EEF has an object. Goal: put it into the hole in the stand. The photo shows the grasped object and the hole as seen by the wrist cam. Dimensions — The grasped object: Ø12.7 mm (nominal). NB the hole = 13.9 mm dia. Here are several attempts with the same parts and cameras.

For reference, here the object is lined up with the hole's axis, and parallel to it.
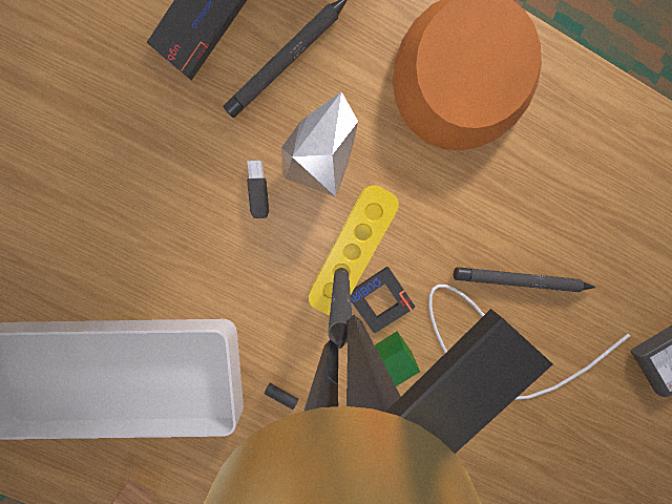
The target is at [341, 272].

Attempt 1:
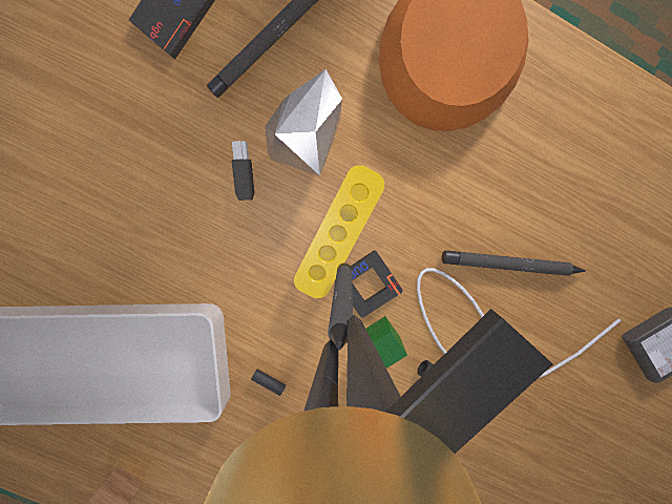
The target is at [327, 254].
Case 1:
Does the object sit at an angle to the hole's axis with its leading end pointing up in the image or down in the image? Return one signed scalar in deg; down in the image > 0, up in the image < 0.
-2
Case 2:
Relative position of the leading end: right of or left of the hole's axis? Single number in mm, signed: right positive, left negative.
14.9
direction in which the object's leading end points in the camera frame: [0.02, -0.24, 0.97]
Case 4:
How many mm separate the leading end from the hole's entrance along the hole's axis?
Hard to tell when looking along the axis: roughly 0 to 27 mm. A look from the side would settle it.

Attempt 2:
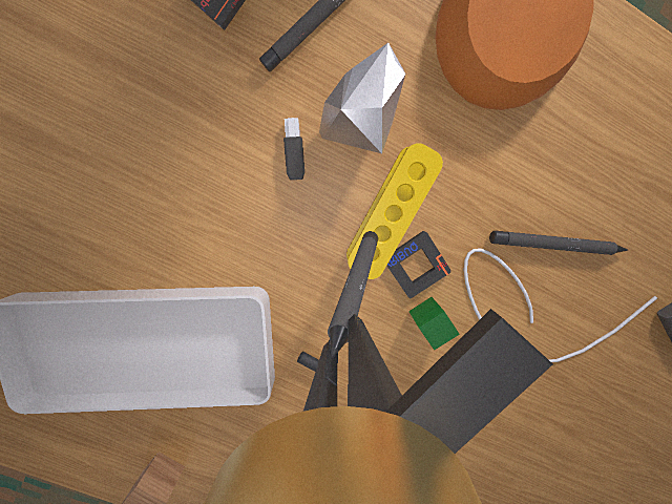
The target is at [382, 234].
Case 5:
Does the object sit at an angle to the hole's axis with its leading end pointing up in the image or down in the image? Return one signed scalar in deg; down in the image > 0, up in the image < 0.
-14
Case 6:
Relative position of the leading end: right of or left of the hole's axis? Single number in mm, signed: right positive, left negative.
-12.2
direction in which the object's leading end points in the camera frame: [0.20, -0.46, 0.86]
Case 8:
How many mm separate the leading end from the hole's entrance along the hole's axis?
Hard to tell when looking along the axis: roughly 5 to 35 mm. A look from the side would settle it.

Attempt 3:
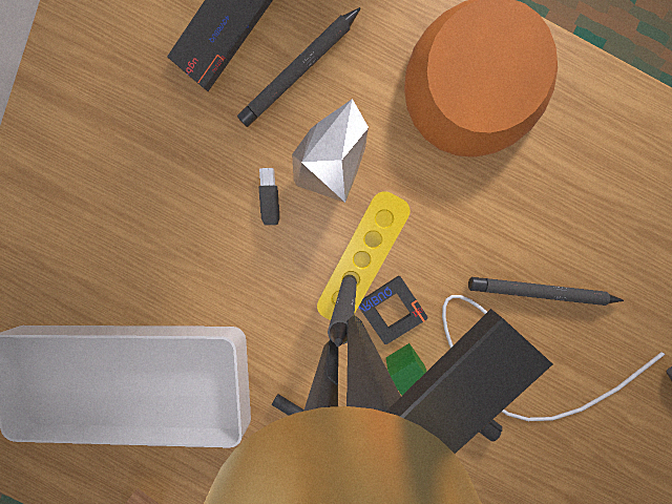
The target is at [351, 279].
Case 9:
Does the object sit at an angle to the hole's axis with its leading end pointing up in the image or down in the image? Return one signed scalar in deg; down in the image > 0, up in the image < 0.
0
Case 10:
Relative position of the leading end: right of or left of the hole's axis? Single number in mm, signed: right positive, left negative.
-1.3
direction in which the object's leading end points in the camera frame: [0.06, -0.15, 0.99]
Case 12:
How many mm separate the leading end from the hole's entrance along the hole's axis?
Hard to tell when looking along the axis: roughly 0 to 20 mm. A look from the side would settle it.

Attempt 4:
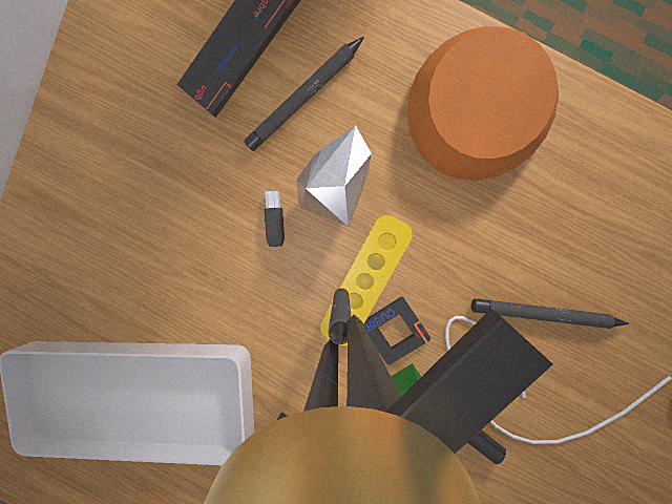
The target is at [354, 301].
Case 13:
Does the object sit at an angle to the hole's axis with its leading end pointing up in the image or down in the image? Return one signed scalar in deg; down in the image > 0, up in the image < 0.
5
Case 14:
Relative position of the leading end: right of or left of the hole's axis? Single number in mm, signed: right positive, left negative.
-10.6
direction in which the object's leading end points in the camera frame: [0.00, -0.05, 1.00]
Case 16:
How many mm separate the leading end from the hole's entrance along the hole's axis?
Hard to tell when looking along the axis: roughly 0 to 22 mm. A look from the side would settle it.

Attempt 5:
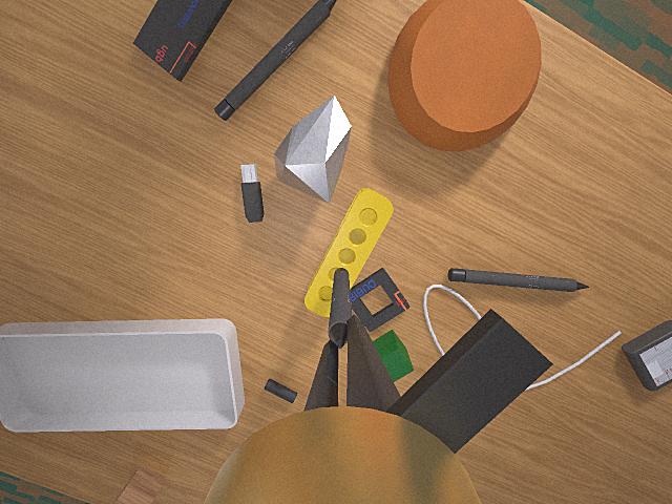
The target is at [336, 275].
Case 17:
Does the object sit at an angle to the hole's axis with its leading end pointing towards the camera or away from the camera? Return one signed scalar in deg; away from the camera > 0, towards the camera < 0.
4
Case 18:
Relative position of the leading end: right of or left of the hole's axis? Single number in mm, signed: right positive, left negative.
4.2
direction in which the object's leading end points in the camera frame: [0.00, -0.20, 0.98]
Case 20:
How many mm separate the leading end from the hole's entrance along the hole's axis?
Hard to tell from this far: roughly 0 to 30 mm. A closer look would settle it.
